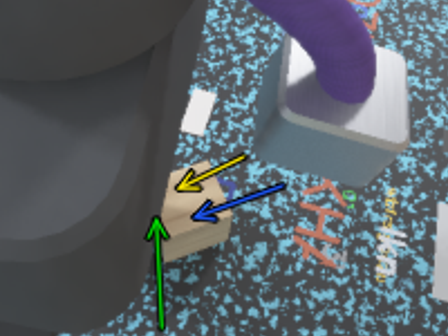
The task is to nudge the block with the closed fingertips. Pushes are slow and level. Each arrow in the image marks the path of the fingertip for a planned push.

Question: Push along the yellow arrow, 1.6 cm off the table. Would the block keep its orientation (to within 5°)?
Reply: No
